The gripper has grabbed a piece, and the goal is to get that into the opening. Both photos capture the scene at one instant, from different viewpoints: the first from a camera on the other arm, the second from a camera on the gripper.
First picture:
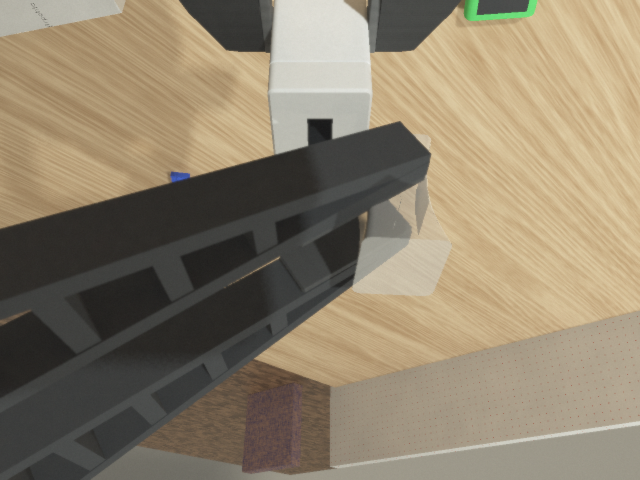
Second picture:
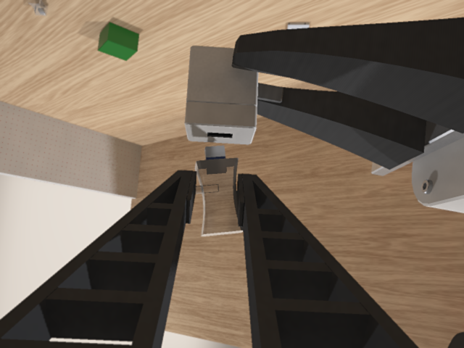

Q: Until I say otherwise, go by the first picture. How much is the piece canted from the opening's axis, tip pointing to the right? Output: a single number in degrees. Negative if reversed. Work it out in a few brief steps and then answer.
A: Tip at (384, 142)
20 mm back along its center line: (394, 227)
If it were straight, that would be at (392, 239)
The difference has a component of 2.0 px to the right
At about 6.49 px/mm, that's 2.0 / 6.49 = 0.3 mm
Its back end leans asin(0.3 / 20) = 1° that way, so its tip points to the left
=> -1
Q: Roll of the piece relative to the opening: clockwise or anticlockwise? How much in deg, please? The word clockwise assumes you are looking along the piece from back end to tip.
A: clockwise, 5 deg
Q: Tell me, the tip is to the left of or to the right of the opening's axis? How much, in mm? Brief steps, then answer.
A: Tip at (384, 142), opening at (319, 133)
Gap along the axis ≈ 0.6 mm
Pushed straight in, it lands at (384, 139)
Its miss has a component of 64.3 px to the right
Scale that way ≈ 5.73 px/mm
Offset = 64.3 / 5.73 = 11.2 mm
=> right, 11.2 mm
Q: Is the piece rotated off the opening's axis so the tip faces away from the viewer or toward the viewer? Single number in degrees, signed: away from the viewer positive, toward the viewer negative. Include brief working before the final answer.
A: If it were straight, the piece would be seen about 49° from end-on
It's seen about 41° from end-on
Its back end leans 49 - 41 = 8° toward the viewer, so its tip points away from the viewer
=> +8
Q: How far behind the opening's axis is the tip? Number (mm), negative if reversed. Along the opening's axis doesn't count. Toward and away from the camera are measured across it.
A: +2.4
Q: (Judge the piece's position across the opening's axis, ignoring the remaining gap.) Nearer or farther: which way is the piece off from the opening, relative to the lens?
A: Farther
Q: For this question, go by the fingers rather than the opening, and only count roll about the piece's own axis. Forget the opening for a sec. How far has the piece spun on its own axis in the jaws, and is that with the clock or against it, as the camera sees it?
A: 5 degrees with the clock
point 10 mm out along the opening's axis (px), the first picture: (319, 179)
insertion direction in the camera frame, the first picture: [0.00, -0.85, 0.52]
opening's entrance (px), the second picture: (219, 135)
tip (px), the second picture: (214, 147)
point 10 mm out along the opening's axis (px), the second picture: (218, 168)
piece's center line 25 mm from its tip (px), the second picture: (222, 224)
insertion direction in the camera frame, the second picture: [0.05, -0.98, 0.20]
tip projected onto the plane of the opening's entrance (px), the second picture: (214, 145)
